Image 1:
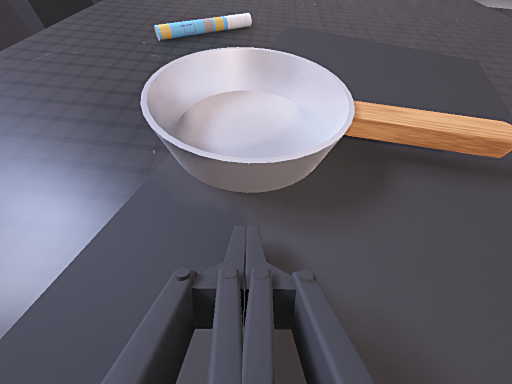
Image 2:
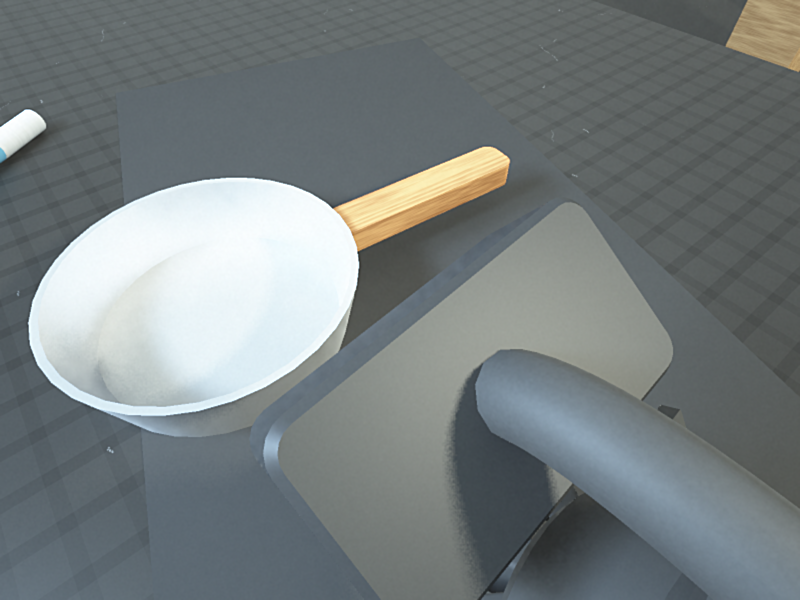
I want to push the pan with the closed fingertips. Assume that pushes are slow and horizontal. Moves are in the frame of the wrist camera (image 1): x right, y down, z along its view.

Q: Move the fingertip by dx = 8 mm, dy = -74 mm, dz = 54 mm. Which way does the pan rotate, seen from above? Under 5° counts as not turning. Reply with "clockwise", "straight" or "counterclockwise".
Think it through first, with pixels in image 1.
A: The push goes from (246, 240) to (259, 130).
In image 1, it goes mostly up.
The center of mass is at (260, 120). Projected to the push's height, it's at (259, 125).
The push's line passes through the center of mass.
Pushing up, through the center of mass, slides it with almost no turn.
Answer: straight
